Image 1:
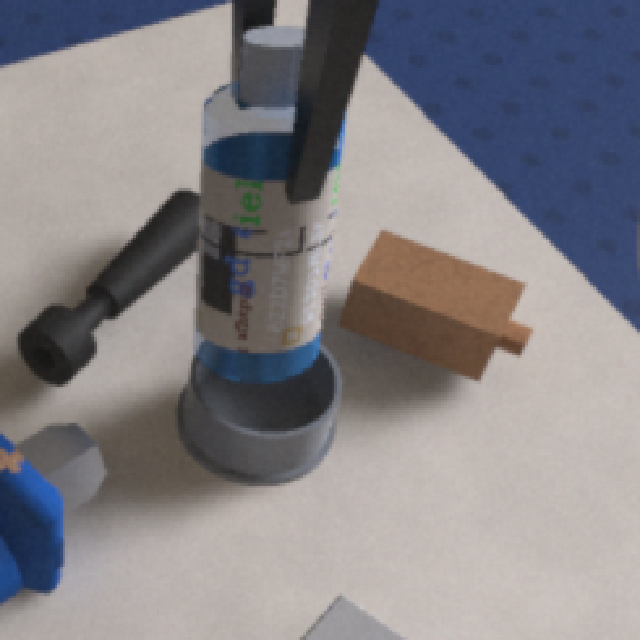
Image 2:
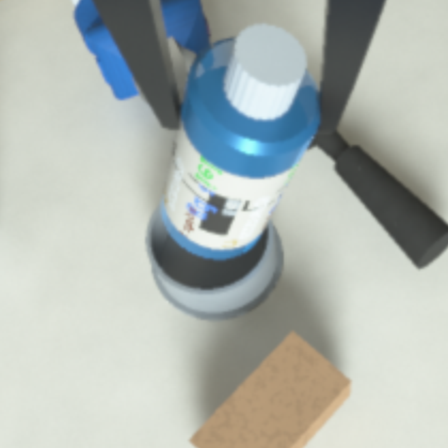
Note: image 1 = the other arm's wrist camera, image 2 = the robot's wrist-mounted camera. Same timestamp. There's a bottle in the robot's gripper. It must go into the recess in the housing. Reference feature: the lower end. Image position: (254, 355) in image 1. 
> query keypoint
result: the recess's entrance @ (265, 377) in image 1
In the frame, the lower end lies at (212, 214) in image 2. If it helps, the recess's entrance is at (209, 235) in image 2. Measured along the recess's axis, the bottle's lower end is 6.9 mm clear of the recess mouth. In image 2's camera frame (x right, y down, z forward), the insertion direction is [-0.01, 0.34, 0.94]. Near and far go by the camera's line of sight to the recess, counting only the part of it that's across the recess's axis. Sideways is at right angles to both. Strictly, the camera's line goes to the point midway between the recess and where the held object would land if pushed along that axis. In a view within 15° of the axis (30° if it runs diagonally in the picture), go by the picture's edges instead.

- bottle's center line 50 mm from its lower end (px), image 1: (270, 156)
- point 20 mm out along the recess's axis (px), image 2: (198, 203)
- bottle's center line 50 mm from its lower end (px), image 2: (246, 121)
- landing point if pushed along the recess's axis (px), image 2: (216, 224)
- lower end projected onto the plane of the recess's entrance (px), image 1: (250, 374)
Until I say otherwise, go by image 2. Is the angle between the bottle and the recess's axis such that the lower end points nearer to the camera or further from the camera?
further
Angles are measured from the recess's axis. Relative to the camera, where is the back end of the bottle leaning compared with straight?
Toward the camera
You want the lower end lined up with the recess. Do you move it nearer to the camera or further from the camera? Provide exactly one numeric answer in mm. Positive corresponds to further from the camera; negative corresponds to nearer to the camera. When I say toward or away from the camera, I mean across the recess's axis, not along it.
-2.8
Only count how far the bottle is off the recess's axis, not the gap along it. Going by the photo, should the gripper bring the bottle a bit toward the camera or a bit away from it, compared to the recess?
A bit toward the camera, 2.8 mm.
